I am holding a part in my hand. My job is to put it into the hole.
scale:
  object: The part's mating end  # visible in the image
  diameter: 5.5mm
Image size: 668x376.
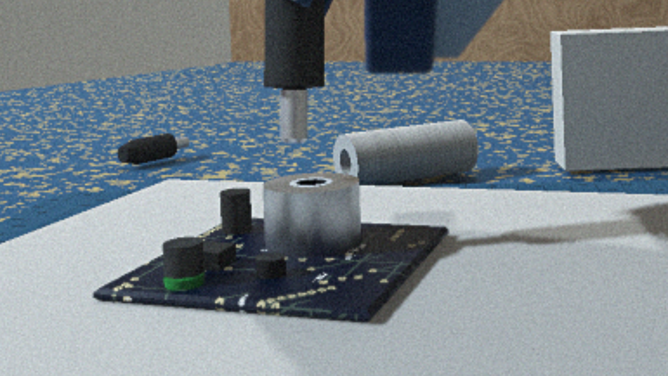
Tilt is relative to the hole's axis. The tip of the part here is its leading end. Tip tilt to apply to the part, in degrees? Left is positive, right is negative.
-3°
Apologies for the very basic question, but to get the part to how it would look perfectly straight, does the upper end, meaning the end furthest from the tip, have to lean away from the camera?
No
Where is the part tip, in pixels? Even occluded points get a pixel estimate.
(294, 142)
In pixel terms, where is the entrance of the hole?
(311, 182)
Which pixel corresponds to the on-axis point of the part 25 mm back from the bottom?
(294, 16)
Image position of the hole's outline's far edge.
(310, 179)
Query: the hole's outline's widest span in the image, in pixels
31 px
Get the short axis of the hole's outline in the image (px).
6 px
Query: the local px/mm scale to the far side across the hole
1.0
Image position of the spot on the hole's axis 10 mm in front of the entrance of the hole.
(309, 131)
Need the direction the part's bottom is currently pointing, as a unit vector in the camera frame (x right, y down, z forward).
[0.01, 0.99, -0.13]
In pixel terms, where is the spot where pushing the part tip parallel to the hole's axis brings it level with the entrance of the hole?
(295, 182)
